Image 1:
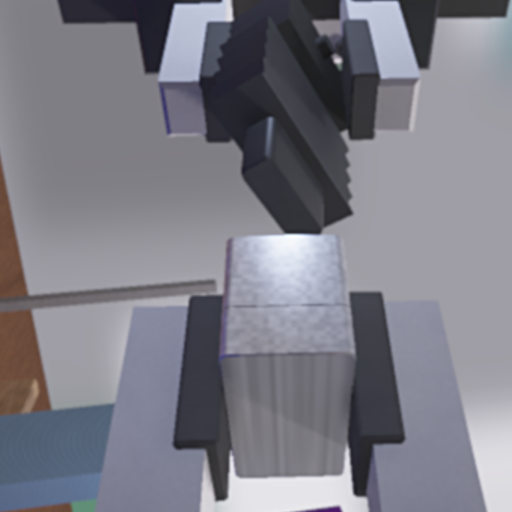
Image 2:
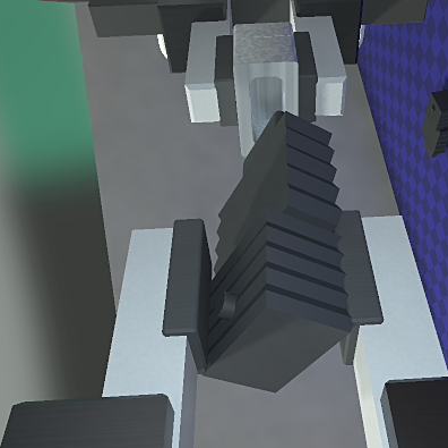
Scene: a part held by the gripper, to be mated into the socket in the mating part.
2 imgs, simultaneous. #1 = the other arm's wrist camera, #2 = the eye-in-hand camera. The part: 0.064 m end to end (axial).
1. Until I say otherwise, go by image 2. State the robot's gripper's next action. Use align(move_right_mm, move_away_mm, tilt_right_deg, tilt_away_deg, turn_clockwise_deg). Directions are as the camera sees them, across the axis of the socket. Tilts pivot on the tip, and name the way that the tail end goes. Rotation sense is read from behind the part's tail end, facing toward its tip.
align(-0.2, 5.3, 2, -1, -31)
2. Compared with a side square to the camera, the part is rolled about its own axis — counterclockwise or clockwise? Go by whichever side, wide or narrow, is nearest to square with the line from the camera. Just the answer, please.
clockwise
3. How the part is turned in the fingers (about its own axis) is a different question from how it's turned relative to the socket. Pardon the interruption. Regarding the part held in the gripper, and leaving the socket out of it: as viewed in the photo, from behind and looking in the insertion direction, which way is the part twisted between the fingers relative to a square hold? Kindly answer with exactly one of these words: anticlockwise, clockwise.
clockwise
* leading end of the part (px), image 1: x=283, y=205
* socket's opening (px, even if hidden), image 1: x=286, y=308
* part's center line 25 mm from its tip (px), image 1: x=286, y=134
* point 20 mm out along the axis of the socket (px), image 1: x=284, y=233
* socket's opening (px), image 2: x=267, y=113
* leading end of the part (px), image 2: x=270, y=142
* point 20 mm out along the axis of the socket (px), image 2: x=270, y=154
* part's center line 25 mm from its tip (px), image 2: x=270, y=209
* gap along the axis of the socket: 21.7 mm
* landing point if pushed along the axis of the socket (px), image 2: x=267, y=96
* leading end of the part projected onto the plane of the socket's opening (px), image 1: x=285, y=285
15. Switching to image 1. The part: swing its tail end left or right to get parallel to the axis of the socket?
left
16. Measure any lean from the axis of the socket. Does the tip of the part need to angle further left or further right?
Further right
